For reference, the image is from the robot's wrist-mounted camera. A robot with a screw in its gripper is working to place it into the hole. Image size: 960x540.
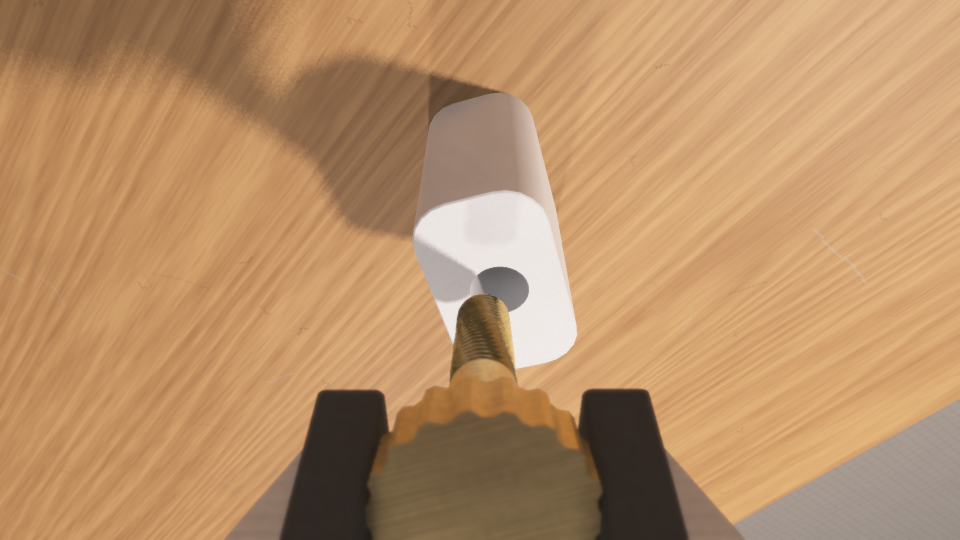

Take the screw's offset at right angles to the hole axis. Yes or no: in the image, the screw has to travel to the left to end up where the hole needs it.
No

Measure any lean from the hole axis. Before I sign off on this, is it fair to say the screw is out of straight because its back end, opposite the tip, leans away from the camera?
No

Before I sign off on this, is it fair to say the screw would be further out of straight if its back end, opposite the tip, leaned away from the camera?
No

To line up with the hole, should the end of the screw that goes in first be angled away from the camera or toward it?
toward
